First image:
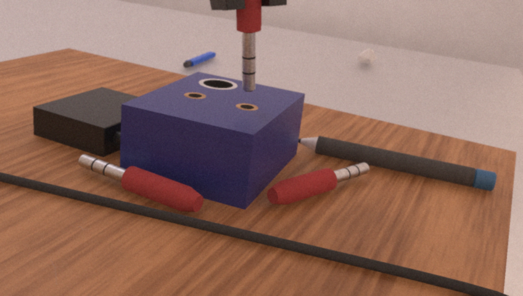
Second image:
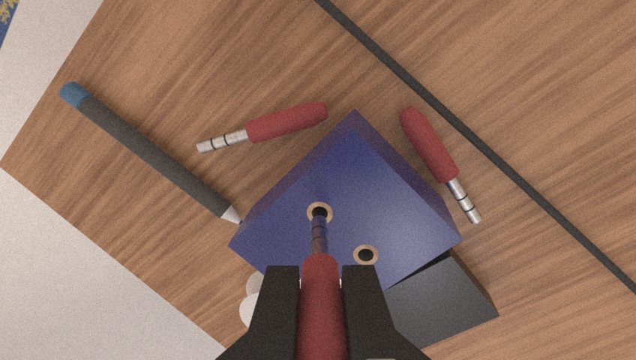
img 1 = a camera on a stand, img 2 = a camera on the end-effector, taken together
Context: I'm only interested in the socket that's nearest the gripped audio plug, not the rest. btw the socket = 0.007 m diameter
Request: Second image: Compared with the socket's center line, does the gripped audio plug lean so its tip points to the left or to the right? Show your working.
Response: Tip at [319, 221]
50 mm back along its center line: [321, 317]
If it were straight, that would be at [296, 323]
The difference has a component of 22.9 px to the right
At about 3.92 px/mm, that's 22.9 / 3.92 = 5.8 mm
Its tail end leans asin(5.8 / 50) = 7° that way, so its tip points to the left
So: Left

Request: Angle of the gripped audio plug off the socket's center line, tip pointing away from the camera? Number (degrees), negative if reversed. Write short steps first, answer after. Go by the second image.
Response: If it were straight, the gripped audio plug would be seen about 32° from end-on
It's seen about 29° from end-on
Its tail end leans 32 - 29 = 3° nearer to the camera, so its tip points further from the camera
So: 3

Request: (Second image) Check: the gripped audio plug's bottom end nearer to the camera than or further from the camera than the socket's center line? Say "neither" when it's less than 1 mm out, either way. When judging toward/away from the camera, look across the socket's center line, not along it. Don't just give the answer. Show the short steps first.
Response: The second image: tip at [319, 221], socket at [319, 213]
The first image: tip at [248, 90], socket at [247, 106]
Let g be the gap along the axis, d the offset away from the second image's camera, and s the offset to the right in the second image
s ≈ 0.5 mm
In the second image it looks 3.0 mm out along the axis: 0.52 g + 0.86 d = 3.0
In the first image it looks 8.1 mm out along the axis: 0.96 g + 0.29 d - 0.07 s = 8.1
Solving: g = 9.1 mm, d = -2.0 mm
So: Nearer
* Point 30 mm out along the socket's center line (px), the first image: [253, 46]
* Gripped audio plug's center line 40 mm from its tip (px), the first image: [248, 7]
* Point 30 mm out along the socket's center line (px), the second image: [309, 257]
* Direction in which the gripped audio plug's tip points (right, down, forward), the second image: [-0.01, -0.37, 0.93]
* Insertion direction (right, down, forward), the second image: [0.12, -0.41, 0.90]
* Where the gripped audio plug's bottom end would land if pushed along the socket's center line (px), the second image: [321, 209]
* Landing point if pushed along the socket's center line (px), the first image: [246, 108]
